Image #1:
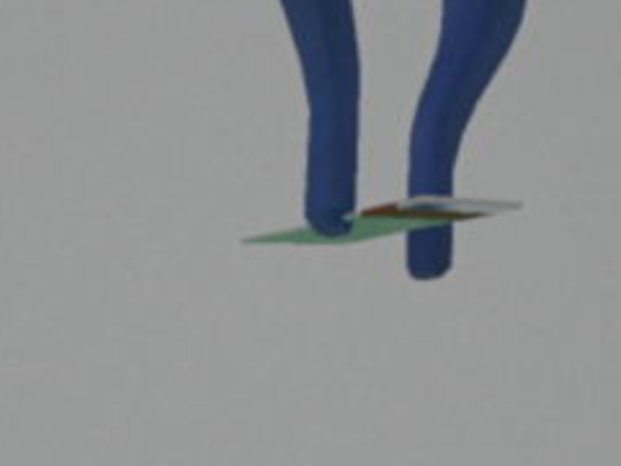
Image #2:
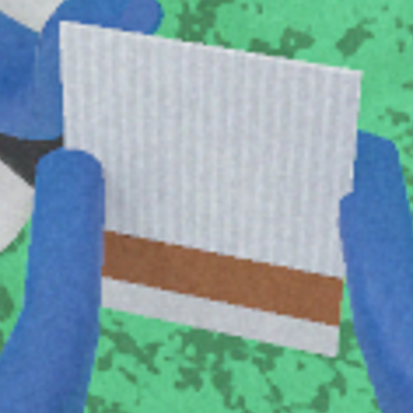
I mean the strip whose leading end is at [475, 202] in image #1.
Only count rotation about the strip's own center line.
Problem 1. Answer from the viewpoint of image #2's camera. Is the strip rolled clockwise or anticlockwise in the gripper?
clockwise
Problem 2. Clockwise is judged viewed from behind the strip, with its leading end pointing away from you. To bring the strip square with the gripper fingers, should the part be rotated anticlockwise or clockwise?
anticlockwise
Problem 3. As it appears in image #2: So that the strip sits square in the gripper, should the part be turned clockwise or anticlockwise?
anticlockwise
